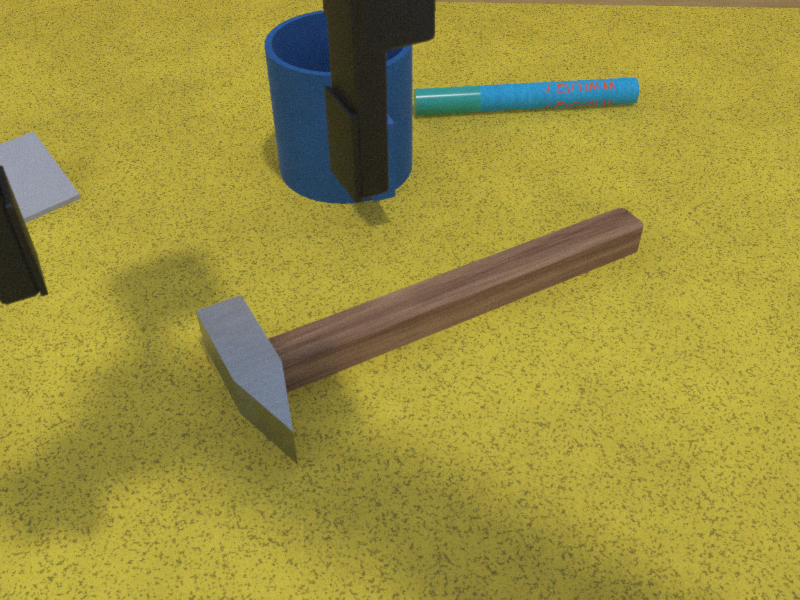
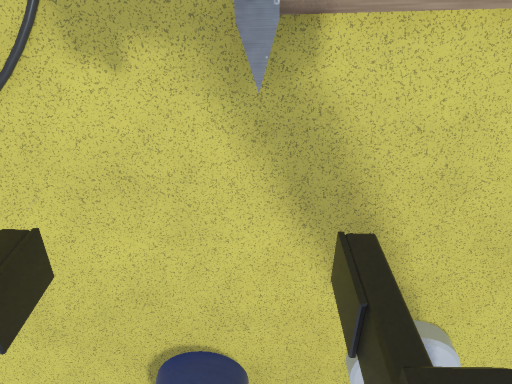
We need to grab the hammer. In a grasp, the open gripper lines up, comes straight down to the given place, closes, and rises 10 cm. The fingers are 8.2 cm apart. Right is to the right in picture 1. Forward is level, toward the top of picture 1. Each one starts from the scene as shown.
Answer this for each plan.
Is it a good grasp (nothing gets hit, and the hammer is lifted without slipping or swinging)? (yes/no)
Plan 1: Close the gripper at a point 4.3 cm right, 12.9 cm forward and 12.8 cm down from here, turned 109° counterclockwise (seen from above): no
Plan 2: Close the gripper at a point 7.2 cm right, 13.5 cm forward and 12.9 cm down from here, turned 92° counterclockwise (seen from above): no
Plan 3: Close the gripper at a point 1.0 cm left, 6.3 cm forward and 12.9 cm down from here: no
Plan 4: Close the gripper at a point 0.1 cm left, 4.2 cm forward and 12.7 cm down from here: yes
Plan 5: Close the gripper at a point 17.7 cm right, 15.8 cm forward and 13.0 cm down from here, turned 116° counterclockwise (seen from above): no
